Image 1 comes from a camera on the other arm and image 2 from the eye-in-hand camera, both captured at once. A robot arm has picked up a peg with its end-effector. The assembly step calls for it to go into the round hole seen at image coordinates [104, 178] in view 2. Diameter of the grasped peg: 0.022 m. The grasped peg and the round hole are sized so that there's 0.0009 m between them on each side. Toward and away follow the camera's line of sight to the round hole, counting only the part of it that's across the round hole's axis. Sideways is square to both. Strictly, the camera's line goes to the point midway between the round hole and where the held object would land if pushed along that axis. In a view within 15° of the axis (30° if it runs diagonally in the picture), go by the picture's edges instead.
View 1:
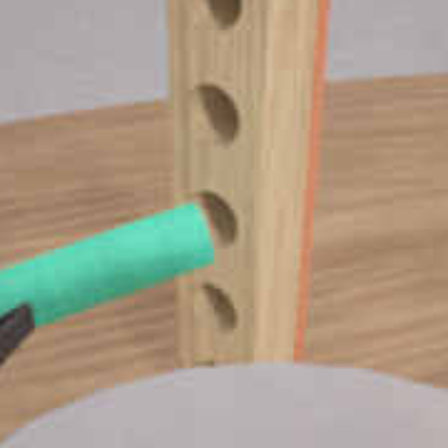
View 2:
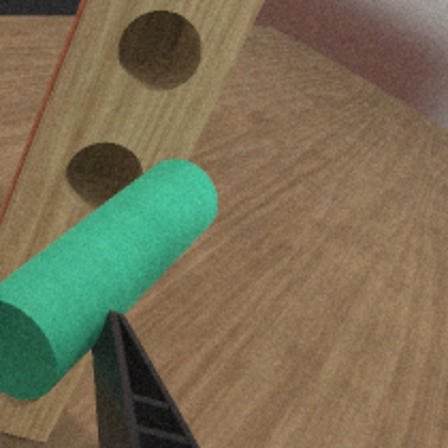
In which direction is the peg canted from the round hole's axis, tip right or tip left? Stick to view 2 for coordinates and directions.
right
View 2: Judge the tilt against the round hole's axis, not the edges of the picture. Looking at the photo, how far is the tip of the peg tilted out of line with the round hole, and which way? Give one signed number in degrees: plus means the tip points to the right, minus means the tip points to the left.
31°
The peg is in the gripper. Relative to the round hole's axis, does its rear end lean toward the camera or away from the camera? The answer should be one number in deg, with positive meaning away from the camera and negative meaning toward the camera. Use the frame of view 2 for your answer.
-13
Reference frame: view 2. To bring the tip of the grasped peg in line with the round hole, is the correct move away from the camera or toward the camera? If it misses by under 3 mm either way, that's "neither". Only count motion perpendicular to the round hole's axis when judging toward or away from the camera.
neither
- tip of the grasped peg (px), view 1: (202, 233)
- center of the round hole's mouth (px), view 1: (212, 219)
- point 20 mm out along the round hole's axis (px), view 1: (178, 242)
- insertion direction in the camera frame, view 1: [0.56, -0.49, 0.67]
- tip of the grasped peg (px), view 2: (179, 197)
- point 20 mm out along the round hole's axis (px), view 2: (110, 209)
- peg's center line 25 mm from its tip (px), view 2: (139, 233)
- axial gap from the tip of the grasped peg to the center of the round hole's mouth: 24.6 mm
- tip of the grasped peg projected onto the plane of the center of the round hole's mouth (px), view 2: (165, 160)
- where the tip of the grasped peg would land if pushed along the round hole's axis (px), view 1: (245, 203)
